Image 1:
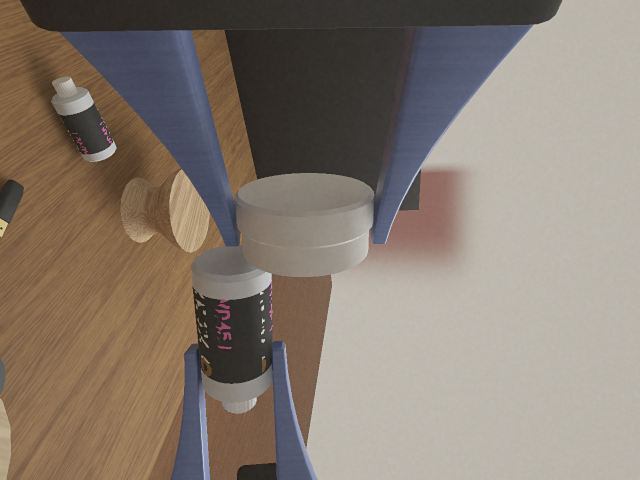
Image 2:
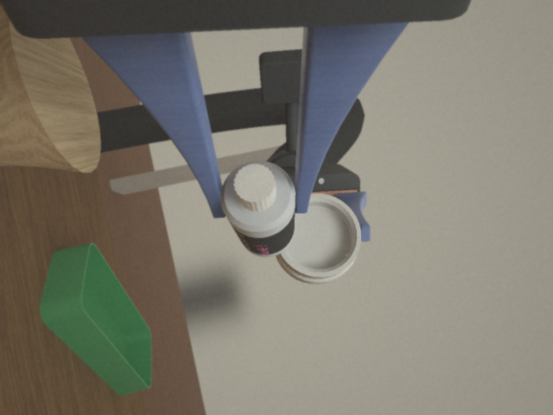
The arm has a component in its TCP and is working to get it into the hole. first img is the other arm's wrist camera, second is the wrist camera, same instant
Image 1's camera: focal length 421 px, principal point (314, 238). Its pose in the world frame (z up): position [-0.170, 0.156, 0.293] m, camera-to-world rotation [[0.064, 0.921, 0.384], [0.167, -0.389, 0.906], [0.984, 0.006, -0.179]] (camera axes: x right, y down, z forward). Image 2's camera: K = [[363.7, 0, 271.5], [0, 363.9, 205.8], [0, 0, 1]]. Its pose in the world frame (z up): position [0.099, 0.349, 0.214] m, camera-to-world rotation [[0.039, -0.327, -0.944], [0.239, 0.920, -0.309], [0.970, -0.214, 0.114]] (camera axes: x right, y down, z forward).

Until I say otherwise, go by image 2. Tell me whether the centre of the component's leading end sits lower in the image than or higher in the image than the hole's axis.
Higher
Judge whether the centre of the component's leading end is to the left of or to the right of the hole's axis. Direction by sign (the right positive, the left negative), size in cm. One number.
-2.9
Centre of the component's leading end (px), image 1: (231, 258)
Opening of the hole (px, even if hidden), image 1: (305, 247)
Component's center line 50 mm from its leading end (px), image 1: (237, 361)
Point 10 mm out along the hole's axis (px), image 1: (306, 270)
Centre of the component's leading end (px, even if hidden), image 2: (266, 230)
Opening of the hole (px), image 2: (318, 233)
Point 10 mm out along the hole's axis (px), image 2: (320, 229)
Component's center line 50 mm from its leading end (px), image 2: (259, 202)
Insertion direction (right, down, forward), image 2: [0.01, 0.32, 0.95]
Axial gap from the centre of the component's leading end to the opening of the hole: 0.3 cm
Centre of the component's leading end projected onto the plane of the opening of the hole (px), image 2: (266, 231)
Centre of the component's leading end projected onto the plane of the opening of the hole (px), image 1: (230, 252)
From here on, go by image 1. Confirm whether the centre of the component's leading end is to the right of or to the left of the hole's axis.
Left
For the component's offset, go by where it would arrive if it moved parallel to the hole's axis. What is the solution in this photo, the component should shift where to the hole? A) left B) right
B
